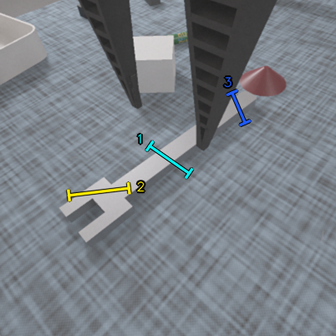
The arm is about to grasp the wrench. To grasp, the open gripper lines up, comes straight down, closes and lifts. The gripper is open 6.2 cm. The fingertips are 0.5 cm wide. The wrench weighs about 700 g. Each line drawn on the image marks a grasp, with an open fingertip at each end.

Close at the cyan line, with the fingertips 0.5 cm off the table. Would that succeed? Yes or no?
Yes
